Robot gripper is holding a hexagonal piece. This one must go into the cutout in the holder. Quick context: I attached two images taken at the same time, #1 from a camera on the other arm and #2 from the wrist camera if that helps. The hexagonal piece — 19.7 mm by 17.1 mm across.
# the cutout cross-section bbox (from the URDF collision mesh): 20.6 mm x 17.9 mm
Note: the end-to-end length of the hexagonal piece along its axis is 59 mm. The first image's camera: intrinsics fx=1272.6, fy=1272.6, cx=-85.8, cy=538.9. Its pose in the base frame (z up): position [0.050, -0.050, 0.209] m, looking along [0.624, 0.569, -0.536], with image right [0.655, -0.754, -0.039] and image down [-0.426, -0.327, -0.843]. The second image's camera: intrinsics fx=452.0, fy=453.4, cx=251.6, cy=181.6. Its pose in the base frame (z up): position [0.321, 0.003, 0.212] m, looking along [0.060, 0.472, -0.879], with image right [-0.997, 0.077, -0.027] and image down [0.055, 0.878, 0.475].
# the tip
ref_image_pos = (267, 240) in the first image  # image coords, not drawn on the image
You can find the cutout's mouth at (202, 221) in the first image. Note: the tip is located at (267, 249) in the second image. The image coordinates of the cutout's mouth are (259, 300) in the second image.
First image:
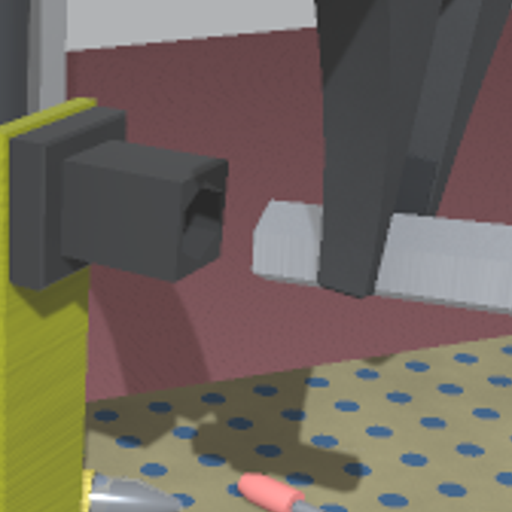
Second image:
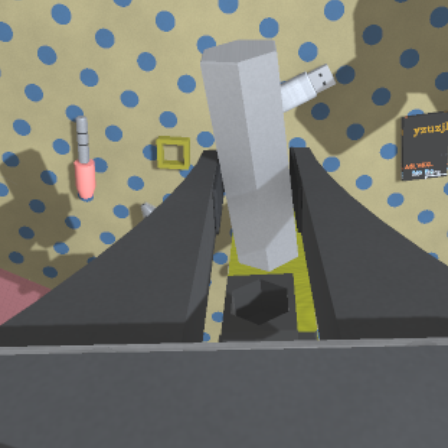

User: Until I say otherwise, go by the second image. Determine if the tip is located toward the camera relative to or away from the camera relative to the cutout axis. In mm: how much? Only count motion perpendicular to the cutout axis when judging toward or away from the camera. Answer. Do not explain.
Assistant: 0 mm
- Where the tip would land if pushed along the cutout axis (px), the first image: (194, 224)
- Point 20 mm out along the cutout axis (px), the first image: (275, 236)
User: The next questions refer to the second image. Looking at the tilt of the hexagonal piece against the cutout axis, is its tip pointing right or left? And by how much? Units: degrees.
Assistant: Right, 3 degrees
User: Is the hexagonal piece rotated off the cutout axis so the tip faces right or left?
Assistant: Right
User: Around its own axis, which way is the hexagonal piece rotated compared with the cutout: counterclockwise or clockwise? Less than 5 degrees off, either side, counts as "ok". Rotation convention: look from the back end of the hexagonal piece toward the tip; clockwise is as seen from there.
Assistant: ok
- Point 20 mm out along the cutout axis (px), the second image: (255, 249)
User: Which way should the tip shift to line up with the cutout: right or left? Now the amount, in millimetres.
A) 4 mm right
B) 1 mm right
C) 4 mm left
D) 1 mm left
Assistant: C
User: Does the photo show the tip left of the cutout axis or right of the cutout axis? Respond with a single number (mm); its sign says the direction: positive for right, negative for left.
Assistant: 4
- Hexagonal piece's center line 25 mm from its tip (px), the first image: (370, 253)
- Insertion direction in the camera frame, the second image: [0.08, 0.88, 0.47]
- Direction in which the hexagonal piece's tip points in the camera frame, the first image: [-0.79, -0.25, 0.57]
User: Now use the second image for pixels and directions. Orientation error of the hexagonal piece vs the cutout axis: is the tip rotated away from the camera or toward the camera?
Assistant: Away
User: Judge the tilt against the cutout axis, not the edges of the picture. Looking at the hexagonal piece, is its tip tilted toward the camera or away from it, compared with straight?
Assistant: away
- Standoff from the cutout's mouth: 20 mm
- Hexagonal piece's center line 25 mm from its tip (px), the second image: (257, 177)
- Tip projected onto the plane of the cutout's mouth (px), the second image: (271, 300)
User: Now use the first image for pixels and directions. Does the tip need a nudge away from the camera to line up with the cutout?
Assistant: Yes
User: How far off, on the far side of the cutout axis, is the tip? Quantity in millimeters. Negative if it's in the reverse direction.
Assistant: -4
